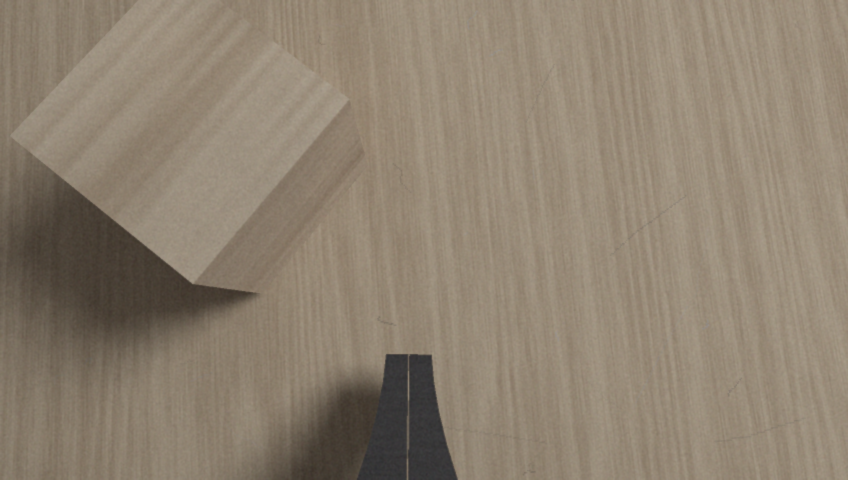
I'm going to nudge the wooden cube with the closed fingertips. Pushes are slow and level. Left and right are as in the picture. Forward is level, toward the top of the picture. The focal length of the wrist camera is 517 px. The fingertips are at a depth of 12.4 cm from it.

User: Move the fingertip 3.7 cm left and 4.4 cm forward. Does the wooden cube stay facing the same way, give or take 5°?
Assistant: Yes
